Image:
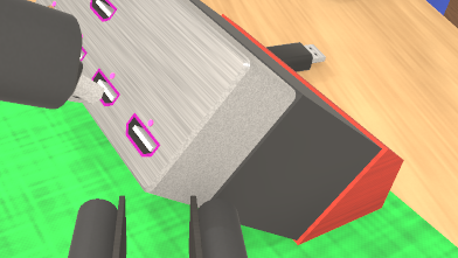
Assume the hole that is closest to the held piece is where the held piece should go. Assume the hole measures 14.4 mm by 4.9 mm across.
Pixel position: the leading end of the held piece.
[84, 95]
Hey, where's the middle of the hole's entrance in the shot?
[140, 137]
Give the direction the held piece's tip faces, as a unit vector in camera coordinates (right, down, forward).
[0.61, 0.33, 0.72]
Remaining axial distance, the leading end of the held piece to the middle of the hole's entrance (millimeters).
25.6 mm
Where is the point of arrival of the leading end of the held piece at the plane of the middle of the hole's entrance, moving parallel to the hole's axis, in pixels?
[151, 123]
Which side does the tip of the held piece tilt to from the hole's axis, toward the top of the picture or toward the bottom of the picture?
Down
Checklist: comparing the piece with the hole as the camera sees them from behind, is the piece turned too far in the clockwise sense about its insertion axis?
No
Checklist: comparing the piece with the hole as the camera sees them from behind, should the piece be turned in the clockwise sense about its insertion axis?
Yes
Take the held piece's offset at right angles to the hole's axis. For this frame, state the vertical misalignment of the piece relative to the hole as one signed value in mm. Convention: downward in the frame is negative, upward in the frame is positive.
+4.8 mm
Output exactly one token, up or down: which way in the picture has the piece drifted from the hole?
up
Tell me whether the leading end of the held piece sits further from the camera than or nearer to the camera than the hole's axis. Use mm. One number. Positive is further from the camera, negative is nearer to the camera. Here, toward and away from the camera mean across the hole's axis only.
-2.3
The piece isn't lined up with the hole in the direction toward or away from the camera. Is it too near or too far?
Too near
